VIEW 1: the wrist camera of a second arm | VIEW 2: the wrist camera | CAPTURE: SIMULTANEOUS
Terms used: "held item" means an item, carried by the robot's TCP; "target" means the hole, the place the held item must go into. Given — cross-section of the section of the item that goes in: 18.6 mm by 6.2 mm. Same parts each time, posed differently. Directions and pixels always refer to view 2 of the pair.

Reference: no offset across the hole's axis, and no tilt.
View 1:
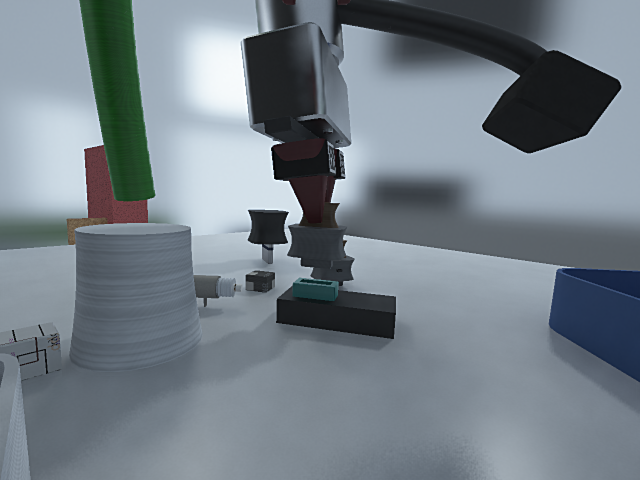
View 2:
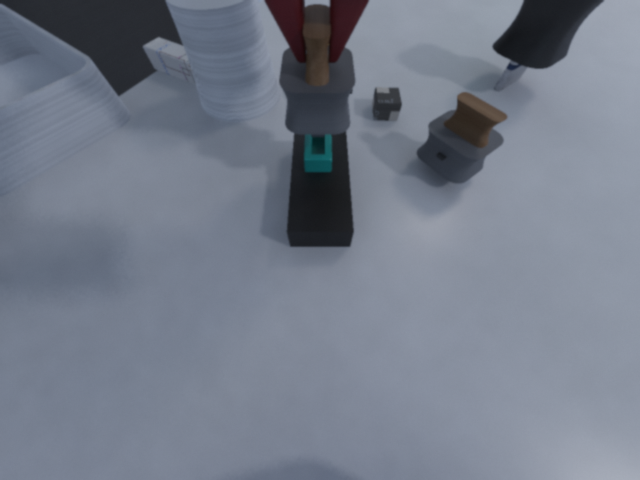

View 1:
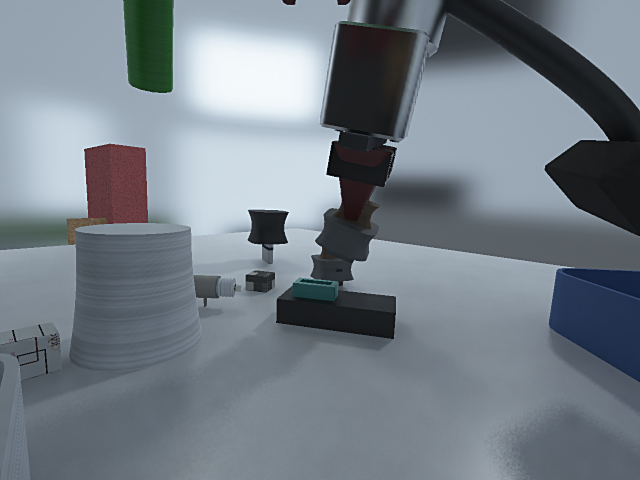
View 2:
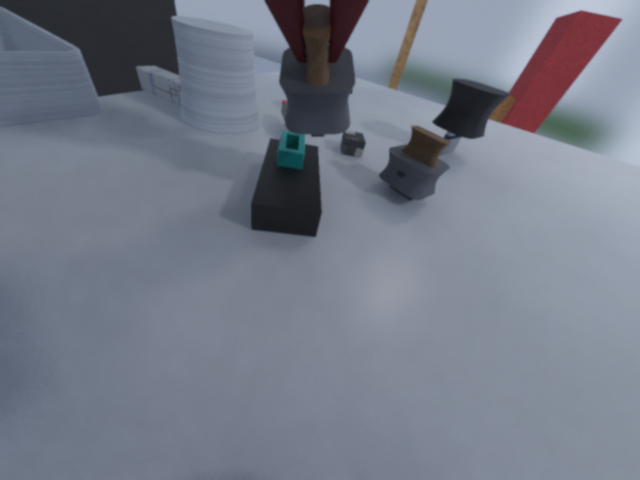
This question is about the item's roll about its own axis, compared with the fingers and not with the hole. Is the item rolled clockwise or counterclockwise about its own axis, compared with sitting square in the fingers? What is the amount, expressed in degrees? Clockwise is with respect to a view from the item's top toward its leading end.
0 deg

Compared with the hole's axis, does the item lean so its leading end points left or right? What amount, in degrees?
right, 10 deg

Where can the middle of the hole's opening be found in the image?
(292, 141)

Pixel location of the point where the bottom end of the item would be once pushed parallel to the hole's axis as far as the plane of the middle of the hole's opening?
(312, 154)

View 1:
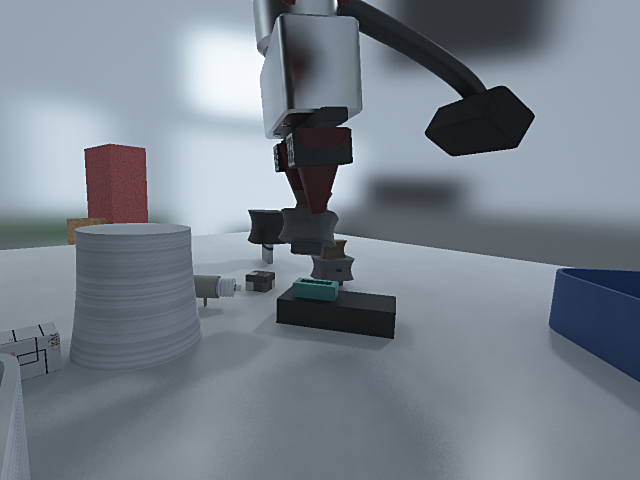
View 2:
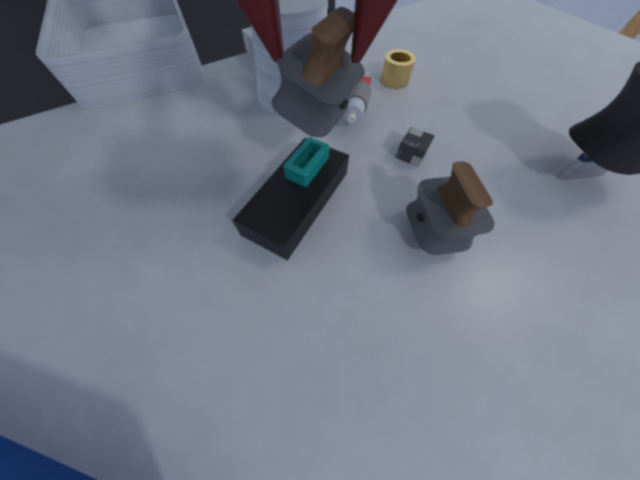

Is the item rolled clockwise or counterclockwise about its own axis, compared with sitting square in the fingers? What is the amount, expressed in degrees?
clockwise, 30 deg

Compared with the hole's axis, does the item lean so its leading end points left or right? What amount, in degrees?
left, 16 deg

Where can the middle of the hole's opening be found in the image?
(307, 154)

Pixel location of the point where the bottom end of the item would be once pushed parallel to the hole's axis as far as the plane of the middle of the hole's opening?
(309, 146)

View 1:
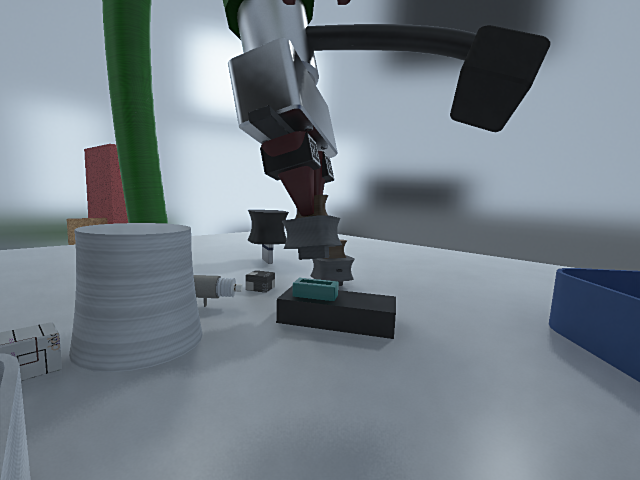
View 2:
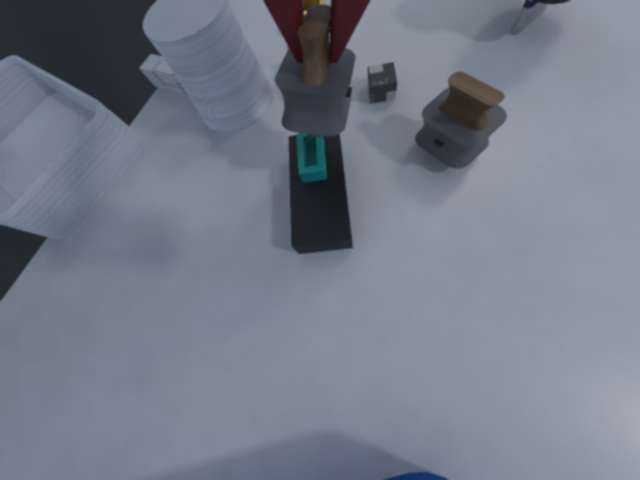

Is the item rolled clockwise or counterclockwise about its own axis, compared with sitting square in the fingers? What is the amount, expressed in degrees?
clockwise, 10 deg

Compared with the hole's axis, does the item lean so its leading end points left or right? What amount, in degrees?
left, 12 deg

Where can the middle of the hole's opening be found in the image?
(310, 150)

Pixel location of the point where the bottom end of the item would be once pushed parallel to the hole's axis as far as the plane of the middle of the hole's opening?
(321, 142)

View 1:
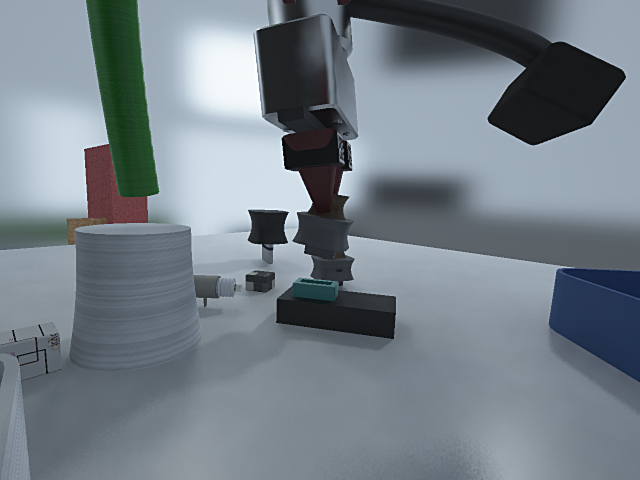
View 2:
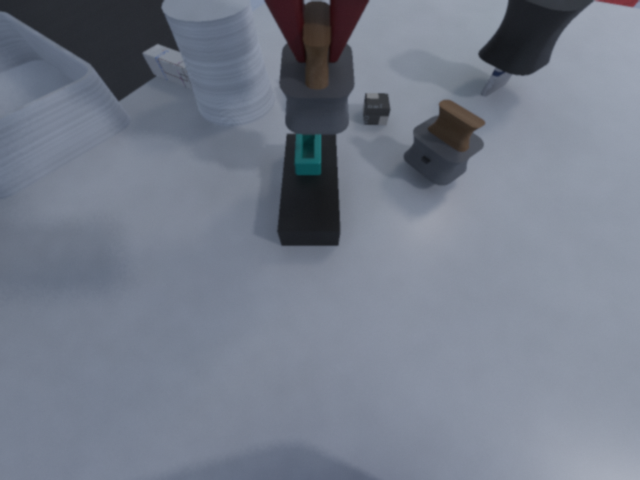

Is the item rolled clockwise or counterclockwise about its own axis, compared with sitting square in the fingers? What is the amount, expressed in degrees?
0 deg

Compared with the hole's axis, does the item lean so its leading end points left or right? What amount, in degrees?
0 deg

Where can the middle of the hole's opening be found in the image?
(308, 145)

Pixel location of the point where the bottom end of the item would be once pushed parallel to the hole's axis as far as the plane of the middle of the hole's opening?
(317, 145)

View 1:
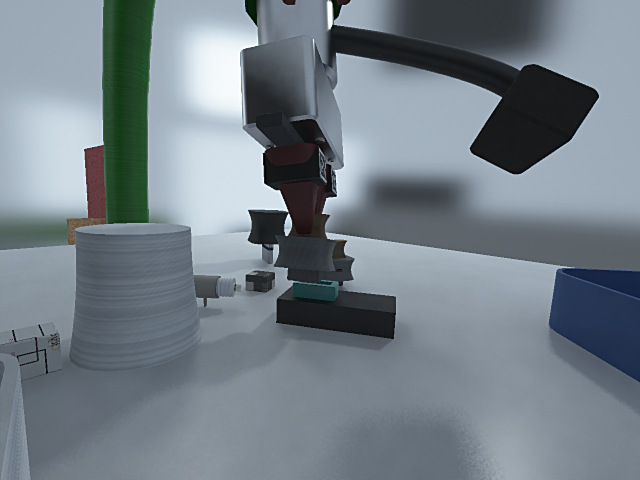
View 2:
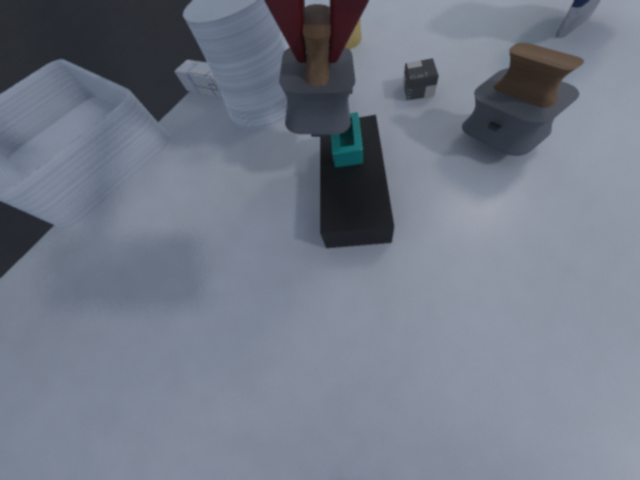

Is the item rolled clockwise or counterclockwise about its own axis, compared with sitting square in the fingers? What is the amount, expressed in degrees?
0 deg

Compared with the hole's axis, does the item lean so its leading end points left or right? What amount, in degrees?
left, 11 deg

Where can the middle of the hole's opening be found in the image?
(345, 131)

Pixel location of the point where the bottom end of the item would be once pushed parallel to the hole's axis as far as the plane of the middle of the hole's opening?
(319, 130)
